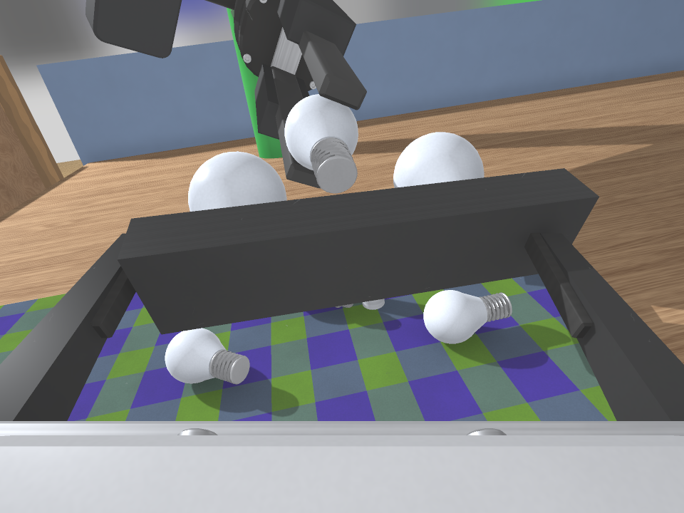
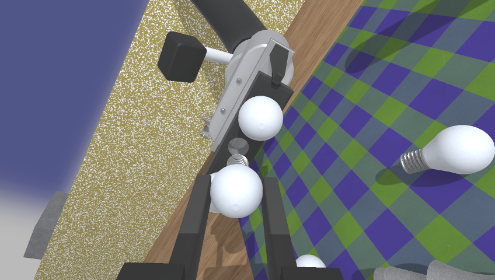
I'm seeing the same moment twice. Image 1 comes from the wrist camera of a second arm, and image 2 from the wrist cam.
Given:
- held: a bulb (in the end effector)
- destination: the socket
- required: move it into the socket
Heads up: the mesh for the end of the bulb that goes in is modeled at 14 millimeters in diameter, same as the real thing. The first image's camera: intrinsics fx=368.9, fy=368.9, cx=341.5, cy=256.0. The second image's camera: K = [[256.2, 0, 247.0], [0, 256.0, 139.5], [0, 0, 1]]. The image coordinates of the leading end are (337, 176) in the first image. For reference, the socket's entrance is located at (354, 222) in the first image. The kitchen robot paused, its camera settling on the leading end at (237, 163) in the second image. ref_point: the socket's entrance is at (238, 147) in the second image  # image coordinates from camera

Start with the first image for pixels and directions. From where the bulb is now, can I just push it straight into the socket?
Yes. It's lined up and straight, so slide it straight in.
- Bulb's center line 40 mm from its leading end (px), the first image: (317, 123)
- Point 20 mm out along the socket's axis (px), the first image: (340, 183)
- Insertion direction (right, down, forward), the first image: [0.20, 0.68, -0.71]
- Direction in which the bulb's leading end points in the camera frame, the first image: [0.20, 0.68, -0.71]
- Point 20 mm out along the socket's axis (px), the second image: (237, 160)
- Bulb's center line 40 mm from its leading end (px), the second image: (236, 201)
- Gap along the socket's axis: 24 mm
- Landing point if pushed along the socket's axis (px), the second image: (238, 147)
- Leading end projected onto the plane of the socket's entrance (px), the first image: (354, 222)
